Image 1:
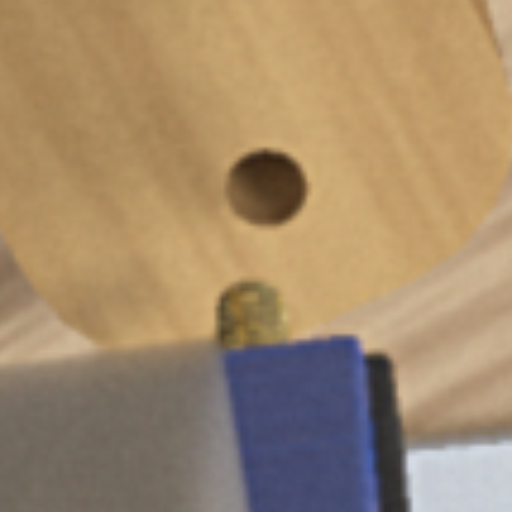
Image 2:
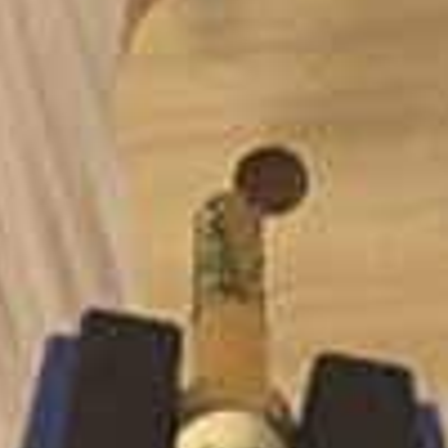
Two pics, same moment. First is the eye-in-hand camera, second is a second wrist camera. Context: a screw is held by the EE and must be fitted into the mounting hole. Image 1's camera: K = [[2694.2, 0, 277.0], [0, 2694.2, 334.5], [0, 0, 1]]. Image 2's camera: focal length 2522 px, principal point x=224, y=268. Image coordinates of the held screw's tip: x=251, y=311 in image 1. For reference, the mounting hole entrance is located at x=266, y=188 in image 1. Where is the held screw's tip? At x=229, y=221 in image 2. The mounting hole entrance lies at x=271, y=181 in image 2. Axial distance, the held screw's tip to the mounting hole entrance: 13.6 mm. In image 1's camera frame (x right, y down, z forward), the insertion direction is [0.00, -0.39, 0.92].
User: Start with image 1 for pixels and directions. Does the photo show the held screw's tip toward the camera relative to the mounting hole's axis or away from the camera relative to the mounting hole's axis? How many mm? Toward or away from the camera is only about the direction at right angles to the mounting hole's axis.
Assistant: away, 4 mm
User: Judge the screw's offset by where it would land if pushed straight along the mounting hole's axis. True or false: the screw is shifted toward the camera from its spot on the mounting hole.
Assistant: False
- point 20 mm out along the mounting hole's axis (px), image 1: x=265, y=295
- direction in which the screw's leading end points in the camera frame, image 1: [0.00, -0.39, 0.92]
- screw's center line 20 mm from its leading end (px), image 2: x=229, y=338
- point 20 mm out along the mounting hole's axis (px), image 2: x=276, y=285
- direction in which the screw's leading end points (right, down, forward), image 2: [0.00, -0.39, 0.92]
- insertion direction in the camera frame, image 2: [0.00, -0.39, 0.92]
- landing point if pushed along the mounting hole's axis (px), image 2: x=228, y=154
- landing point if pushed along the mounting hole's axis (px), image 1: x=253, y=238
